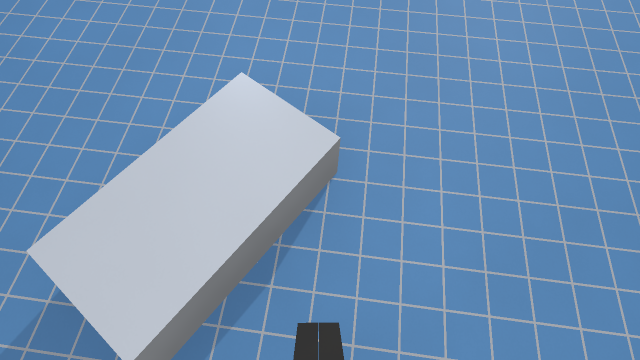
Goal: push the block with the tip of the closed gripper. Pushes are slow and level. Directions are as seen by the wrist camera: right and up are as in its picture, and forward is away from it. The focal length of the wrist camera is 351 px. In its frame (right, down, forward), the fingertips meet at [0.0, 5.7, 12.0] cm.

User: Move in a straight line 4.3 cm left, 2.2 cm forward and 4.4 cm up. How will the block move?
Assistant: It slides along with almost no turn.
